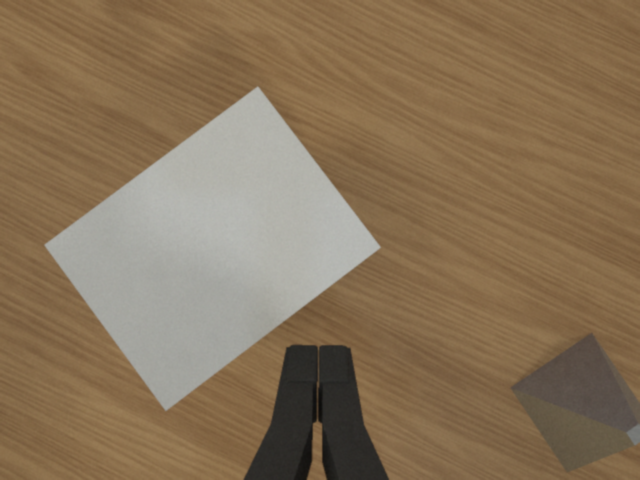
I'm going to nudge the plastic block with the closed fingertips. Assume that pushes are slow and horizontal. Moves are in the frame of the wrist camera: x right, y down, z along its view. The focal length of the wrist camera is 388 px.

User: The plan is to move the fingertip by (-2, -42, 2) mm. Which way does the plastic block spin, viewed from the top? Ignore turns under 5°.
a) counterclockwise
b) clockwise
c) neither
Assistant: a
